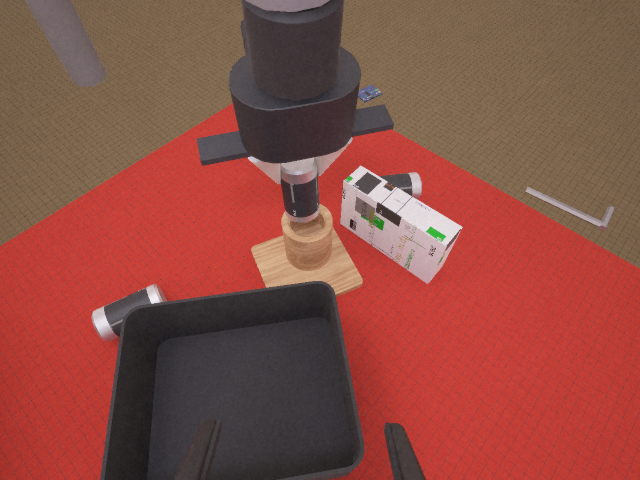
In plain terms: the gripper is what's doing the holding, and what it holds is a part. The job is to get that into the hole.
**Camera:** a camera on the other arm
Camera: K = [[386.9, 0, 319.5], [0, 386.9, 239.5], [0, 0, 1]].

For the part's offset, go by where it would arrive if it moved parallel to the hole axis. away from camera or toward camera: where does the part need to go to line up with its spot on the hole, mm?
toward camera, 2.4 mm
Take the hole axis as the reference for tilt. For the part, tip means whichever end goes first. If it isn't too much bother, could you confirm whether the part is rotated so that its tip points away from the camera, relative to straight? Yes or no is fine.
No
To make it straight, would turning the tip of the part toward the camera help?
No
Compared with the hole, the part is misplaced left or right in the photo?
Left
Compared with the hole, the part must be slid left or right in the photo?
Right
